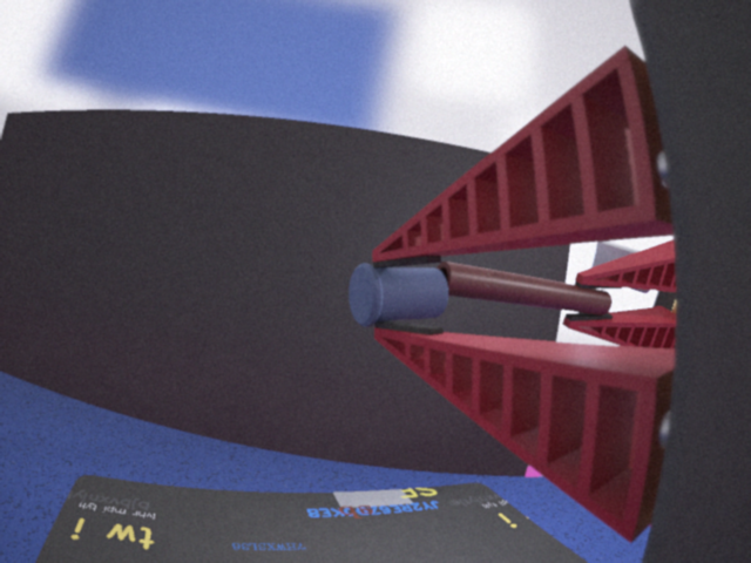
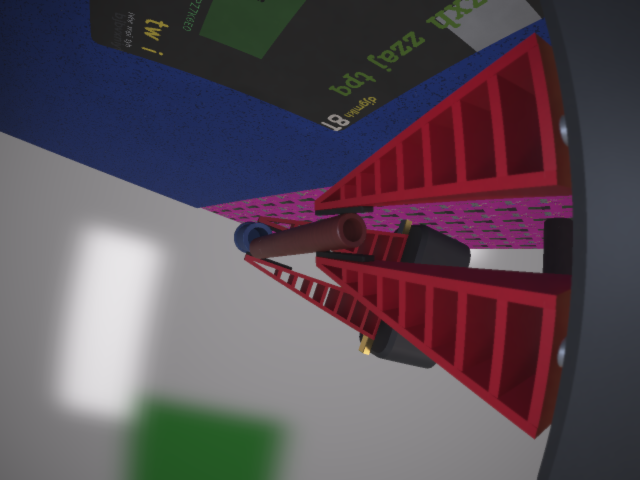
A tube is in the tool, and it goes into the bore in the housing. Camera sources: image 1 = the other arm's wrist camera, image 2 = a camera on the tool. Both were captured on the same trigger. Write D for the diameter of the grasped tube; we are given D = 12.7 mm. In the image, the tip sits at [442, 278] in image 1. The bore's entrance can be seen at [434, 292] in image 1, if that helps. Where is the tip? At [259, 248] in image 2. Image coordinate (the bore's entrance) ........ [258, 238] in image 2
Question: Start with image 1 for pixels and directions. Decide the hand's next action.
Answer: Tilt the tube's back end 8° up in the image and 5° away from the camera, pivoting on its tip. Move the tube 5.5 mm down in the image and 2.2 mm away from the camera. Then push it straight in.
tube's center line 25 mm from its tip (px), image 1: [494, 285]
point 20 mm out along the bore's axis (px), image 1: [474, 291]
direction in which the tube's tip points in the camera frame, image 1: [-0.92, -0.12, -0.36]
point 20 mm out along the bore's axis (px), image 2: [265, 238]
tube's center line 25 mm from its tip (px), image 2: [275, 245]
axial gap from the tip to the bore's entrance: 2.3 mm
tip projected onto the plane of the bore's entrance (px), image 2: [258, 247]
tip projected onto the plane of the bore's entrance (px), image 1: [437, 278]
